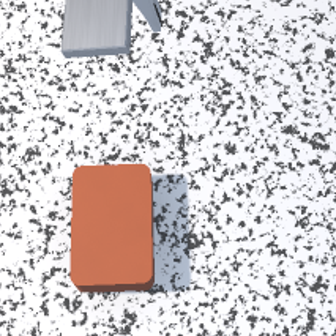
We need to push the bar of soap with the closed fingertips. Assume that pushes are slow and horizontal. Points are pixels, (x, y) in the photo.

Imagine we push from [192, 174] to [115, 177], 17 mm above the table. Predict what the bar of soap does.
It slides, and turns counterclockwise by about 25° (seen from above).
